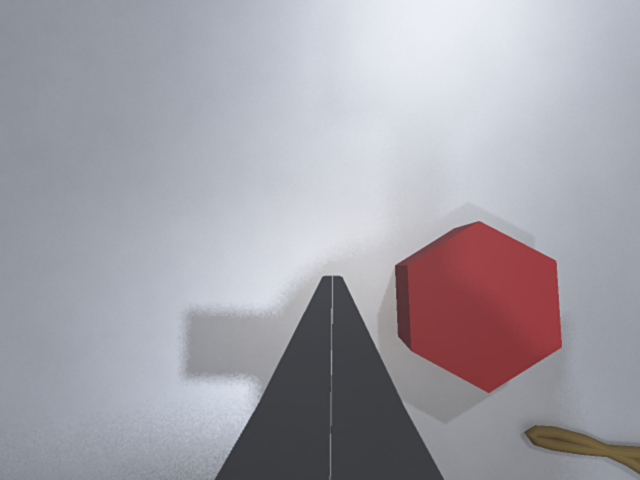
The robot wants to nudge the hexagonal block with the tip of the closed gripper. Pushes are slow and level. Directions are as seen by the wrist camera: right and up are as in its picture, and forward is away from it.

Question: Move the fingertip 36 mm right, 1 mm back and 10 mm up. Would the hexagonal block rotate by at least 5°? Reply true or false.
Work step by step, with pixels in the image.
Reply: The push goes from [332, 282] to [444, 252].
In the image, it goes mostly right.
The center of mass is at [469, 302].
The push's line passes above the center of mass.
Pushing right, above the center of mass, turns it clockwise.
Answer: true

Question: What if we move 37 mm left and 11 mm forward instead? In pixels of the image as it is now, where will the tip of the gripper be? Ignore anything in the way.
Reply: [226, 278]

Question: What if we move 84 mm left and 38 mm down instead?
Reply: [73, 398]
